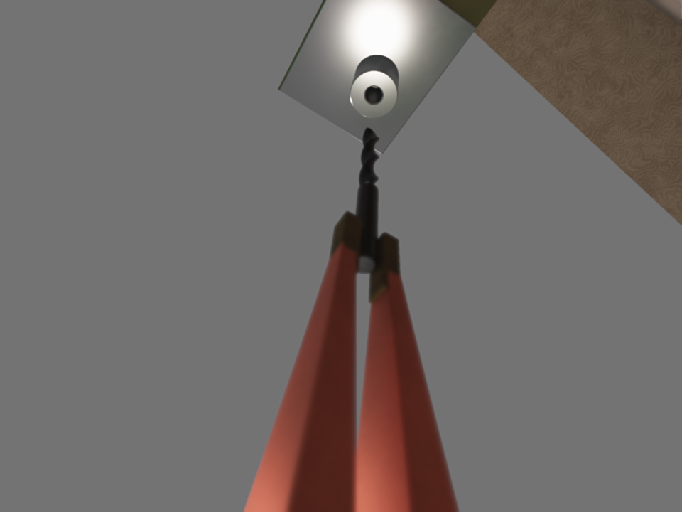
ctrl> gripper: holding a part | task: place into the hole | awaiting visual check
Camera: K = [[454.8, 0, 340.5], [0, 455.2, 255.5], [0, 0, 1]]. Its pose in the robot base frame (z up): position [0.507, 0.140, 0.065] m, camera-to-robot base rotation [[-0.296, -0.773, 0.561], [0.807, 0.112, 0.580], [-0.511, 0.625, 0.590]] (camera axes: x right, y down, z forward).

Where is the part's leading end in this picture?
(371, 134)
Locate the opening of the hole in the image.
(373, 95)
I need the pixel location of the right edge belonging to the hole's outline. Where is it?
(382, 96)
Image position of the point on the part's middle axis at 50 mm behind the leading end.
(368, 193)
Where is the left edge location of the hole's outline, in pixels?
(365, 94)
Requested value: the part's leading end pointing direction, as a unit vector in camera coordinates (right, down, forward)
[0.07, -0.60, 0.80]
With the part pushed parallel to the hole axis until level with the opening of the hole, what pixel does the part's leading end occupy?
(376, 100)
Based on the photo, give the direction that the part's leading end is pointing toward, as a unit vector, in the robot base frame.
[0.89, 0.46, 0.06]
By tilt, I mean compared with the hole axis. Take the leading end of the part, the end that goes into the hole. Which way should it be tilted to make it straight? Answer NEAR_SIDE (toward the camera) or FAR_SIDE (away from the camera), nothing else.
NEAR_SIDE
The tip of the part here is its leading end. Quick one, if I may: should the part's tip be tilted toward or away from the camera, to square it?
Toward
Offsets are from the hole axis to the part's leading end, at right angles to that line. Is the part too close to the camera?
No.
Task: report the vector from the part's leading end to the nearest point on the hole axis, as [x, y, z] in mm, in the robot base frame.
[1.1, -2.2, -1.5]
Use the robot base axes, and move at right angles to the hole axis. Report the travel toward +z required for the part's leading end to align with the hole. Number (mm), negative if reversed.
-1.5
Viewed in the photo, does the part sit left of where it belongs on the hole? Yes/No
No
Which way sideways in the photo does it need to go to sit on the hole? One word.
left
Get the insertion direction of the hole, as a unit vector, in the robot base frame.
[0.88, 0.47, 0.00]
